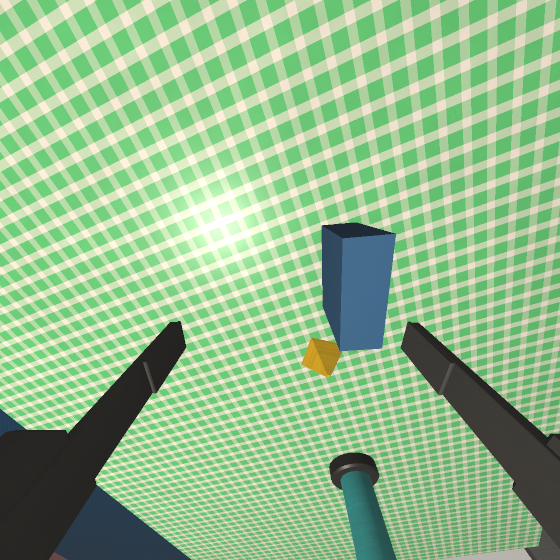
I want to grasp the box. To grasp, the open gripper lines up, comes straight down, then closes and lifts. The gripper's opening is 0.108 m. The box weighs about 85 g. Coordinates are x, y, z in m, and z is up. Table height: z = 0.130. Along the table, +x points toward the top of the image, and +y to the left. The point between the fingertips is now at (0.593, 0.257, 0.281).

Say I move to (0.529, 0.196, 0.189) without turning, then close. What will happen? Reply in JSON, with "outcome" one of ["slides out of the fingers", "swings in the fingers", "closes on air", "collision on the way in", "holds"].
{"outcome": "holds"}

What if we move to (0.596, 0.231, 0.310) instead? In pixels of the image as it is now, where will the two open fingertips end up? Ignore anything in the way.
(217, 378) and (527, 379)

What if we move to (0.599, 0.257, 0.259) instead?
(199, 301) and (383, 302)

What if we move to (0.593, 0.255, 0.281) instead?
(188, 334) and (407, 334)

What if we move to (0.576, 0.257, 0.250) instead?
(209, 325) and (371, 326)
